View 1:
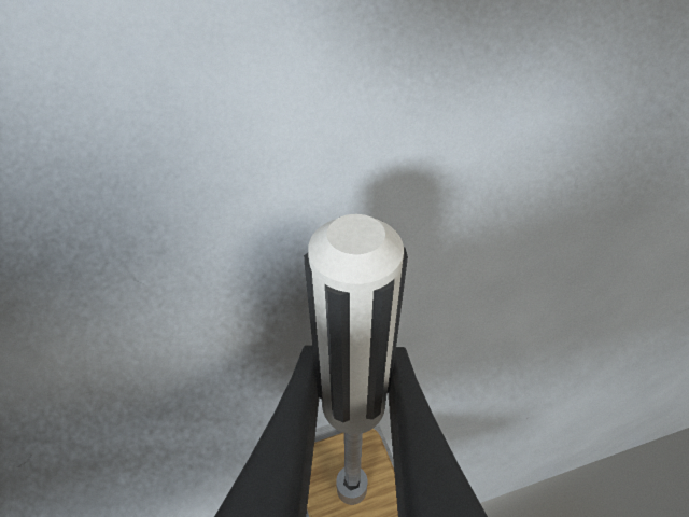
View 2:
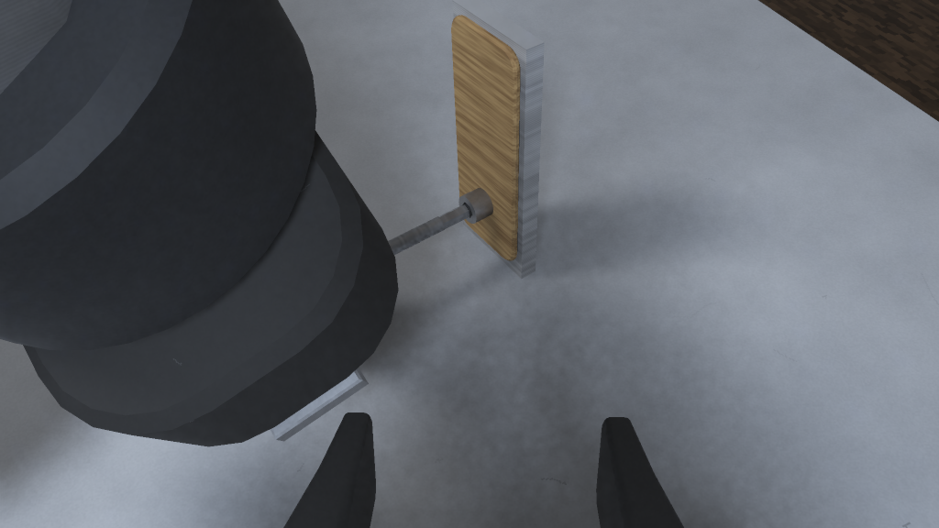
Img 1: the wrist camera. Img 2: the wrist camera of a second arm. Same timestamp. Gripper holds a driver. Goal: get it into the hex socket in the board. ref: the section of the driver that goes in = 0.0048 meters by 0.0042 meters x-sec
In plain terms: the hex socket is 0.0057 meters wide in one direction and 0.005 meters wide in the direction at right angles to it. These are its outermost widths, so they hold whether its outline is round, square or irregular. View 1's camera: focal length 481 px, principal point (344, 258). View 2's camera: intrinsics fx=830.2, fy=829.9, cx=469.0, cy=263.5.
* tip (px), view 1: (352, 479)
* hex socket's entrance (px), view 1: (351, 481)
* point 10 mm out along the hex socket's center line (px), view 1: (352, 469)
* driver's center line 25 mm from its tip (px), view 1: (353, 446)
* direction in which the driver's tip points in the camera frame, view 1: [0.01, 0.69, 0.73]
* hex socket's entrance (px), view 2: (467, 210)
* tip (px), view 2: (466, 210)
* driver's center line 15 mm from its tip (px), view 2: (427, 229)
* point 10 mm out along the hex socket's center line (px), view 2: (441, 222)
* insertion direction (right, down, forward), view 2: [0.81, -0.43, 0.39]
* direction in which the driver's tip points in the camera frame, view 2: [0.81, -0.43, 0.39]
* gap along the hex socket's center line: 0.2 mm
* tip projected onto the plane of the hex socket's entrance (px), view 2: (466, 210)
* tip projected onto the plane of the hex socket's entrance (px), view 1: (352, 479)
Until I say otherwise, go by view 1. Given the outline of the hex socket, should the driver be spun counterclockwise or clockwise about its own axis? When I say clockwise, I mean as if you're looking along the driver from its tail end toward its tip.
counterclockwise
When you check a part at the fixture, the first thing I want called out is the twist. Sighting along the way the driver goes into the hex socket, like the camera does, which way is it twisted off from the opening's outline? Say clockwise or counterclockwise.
clockwise
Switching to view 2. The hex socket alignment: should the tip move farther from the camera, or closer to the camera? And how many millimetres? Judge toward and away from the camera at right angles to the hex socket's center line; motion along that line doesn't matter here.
0.6 mm closer
